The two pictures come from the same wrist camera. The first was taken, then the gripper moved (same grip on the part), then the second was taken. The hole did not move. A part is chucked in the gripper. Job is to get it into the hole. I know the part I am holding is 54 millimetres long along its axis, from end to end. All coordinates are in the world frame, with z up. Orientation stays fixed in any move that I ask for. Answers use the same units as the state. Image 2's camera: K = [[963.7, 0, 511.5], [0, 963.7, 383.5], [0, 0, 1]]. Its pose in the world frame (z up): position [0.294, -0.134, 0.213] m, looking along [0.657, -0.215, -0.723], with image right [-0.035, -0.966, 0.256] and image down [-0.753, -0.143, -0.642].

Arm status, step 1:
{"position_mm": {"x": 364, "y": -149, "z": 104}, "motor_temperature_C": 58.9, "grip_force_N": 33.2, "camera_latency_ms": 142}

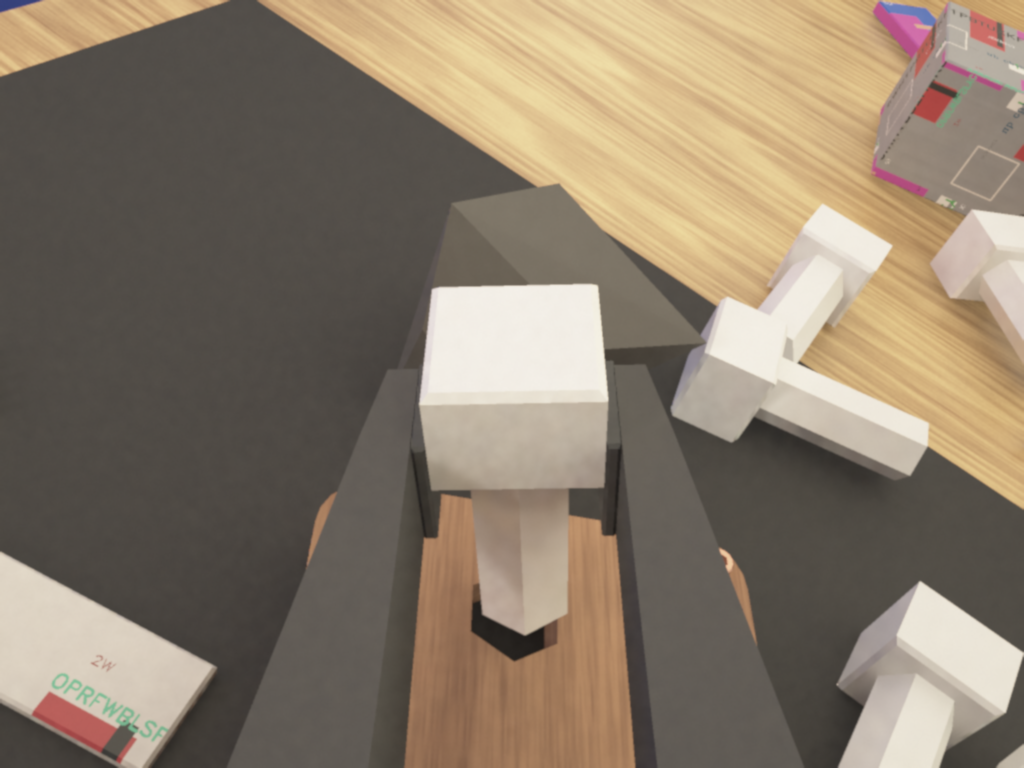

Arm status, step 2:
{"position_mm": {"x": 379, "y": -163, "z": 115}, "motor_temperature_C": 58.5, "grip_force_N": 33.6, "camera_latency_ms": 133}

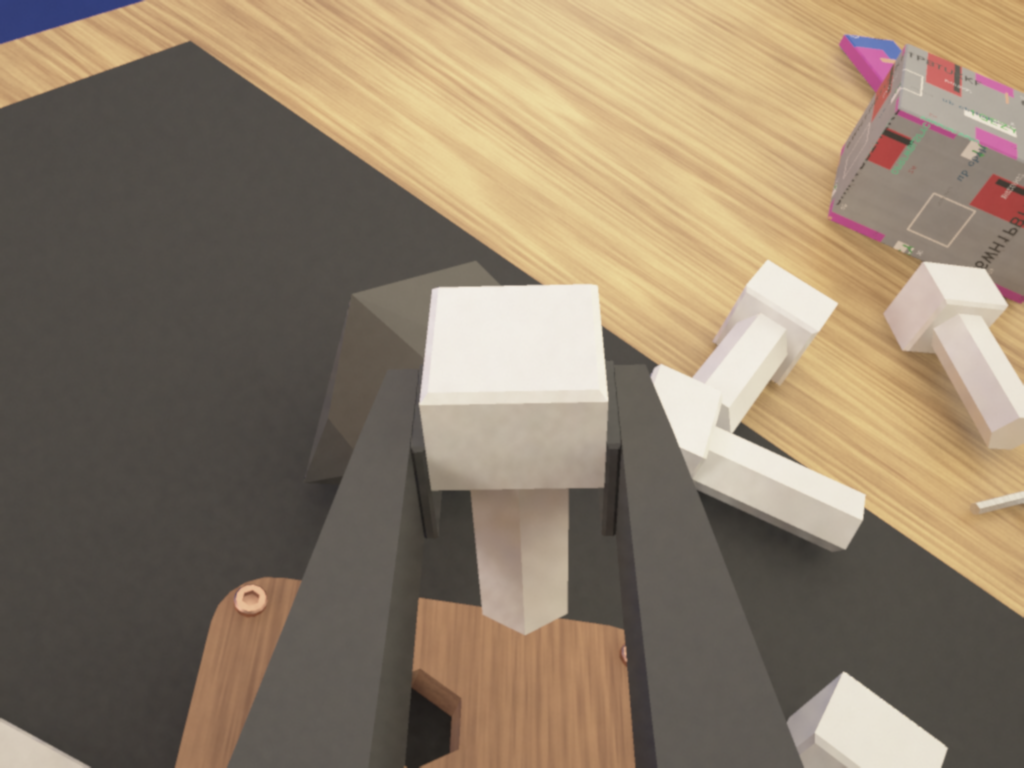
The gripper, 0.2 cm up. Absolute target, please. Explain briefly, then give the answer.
Now at {"x": 379, "y": -163, "z": 115}
Move by {"x": 0, "y": 0, "z": 2}
x: 379 + 0 = 379
y: -163 + 0 = -163
z: 115 + 2 = 117
Answer: {"x": 379, "y": -163, "z": 117}
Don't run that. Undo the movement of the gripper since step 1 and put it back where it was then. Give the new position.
{"x": 364, "y": -149, "z": 104}
